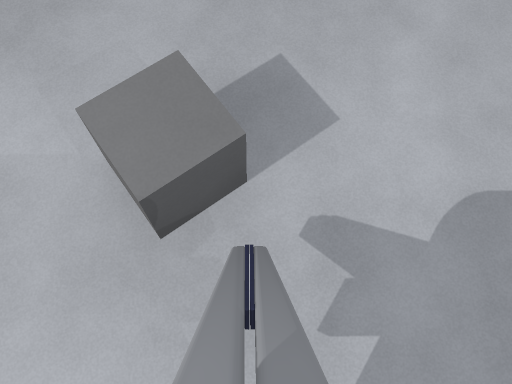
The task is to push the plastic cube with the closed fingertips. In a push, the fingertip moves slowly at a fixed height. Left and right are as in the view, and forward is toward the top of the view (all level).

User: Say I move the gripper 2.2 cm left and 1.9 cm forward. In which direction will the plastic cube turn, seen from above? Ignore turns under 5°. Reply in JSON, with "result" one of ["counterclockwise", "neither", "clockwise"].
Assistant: {"result": "clockwise"}
